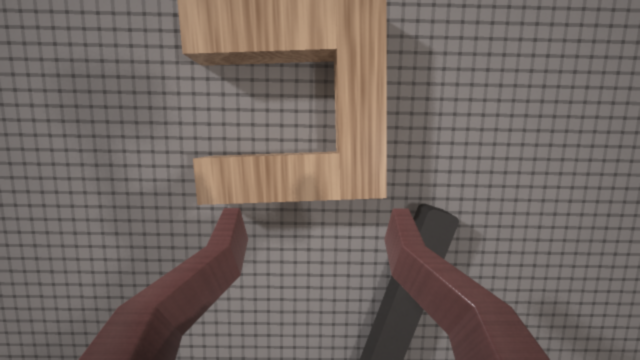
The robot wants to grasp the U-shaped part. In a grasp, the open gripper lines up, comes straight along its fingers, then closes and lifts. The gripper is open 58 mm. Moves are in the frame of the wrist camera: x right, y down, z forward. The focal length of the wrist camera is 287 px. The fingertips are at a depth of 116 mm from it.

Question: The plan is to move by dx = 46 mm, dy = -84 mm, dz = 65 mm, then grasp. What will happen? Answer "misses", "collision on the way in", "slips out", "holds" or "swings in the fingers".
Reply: collision on the way in

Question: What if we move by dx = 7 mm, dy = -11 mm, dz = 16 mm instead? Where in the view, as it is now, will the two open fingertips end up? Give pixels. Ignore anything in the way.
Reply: [269, 195] and [396, 196]

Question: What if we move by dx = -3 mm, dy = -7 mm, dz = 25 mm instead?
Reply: [252, 201] and [370, 202]

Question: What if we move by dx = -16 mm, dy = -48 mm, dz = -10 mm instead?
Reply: [195, 97] and [352, 98]

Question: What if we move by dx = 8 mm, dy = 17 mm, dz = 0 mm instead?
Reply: [264, 266] and [407, 266]

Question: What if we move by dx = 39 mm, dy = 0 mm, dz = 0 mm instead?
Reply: [341, 224] and [484, 225]

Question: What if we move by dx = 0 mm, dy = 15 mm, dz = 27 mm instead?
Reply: [258, 245] and [375, 246]

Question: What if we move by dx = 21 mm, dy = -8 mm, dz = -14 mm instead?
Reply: [292, 206] and [455, 207]
